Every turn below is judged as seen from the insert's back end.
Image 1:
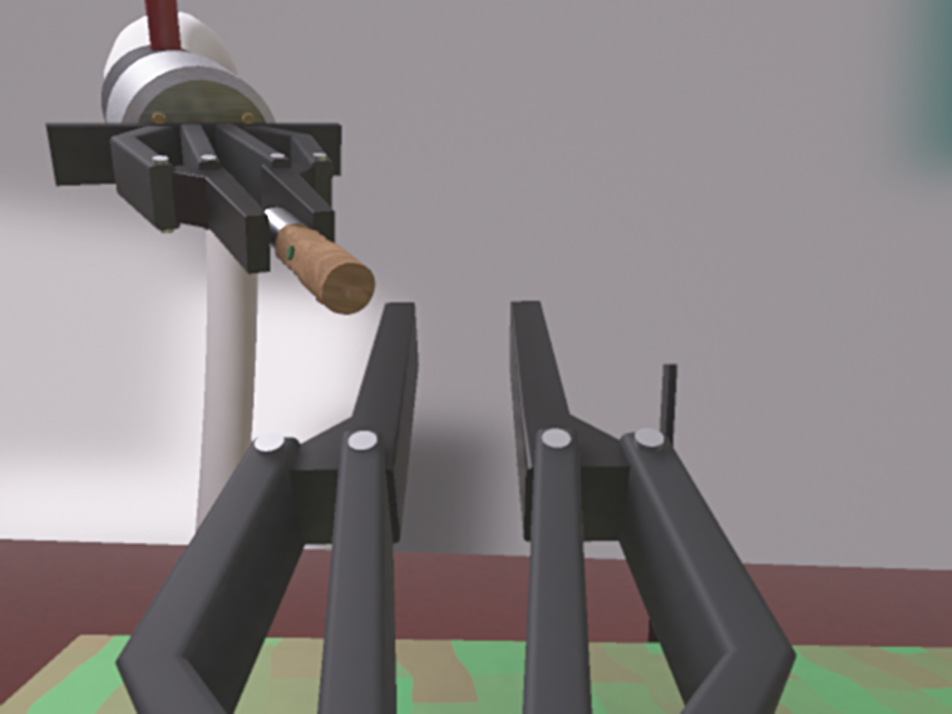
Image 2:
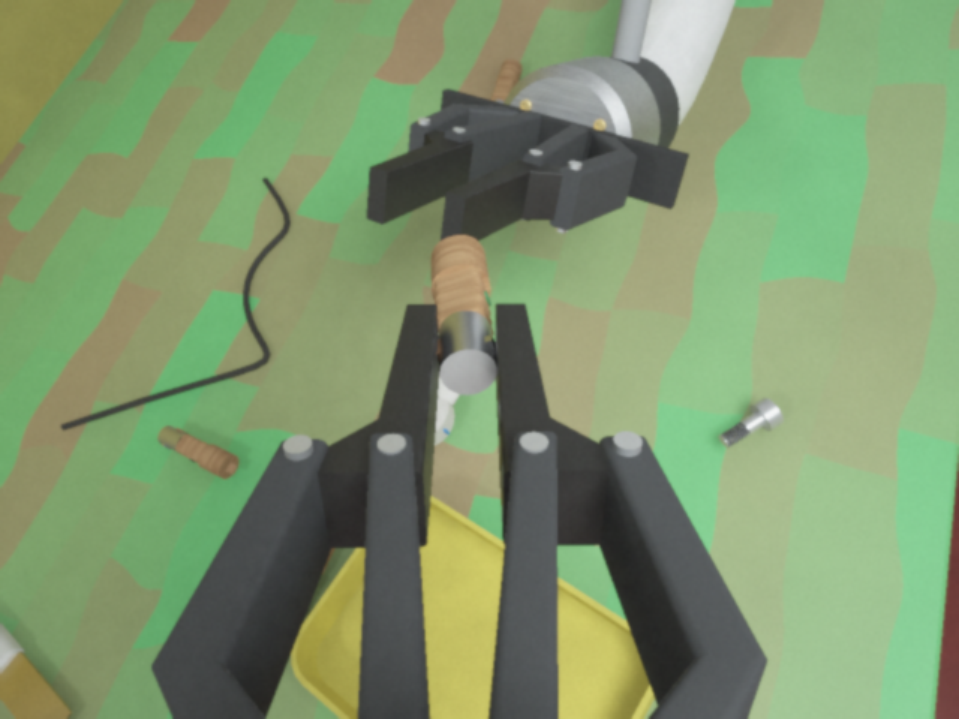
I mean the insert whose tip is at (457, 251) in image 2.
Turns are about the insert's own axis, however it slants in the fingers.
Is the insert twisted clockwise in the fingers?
no
